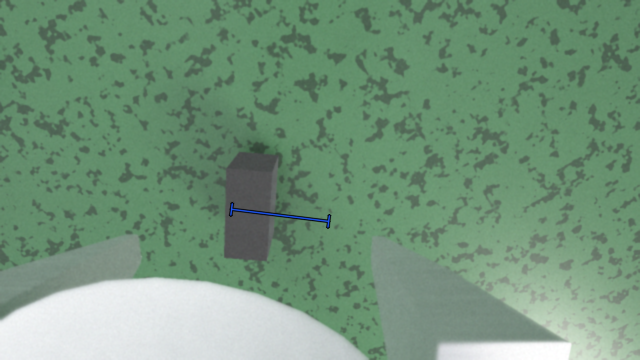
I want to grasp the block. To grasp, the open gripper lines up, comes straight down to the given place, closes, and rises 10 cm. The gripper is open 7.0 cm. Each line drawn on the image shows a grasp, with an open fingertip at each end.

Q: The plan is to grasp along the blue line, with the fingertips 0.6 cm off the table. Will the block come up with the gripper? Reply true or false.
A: true
